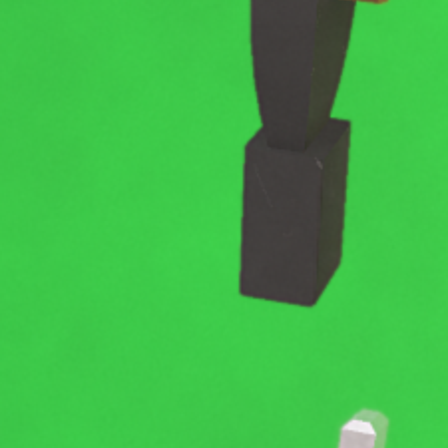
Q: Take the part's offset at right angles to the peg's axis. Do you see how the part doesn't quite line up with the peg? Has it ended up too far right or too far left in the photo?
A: It's ended up too far left.
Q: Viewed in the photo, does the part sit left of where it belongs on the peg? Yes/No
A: Yes
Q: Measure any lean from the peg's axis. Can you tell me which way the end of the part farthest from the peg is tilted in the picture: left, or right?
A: Left
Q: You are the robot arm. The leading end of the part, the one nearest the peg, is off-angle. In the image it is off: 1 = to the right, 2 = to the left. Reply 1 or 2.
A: 1
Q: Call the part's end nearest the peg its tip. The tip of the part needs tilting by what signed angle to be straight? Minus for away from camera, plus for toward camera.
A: +16°
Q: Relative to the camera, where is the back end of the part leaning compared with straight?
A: Toward the camera
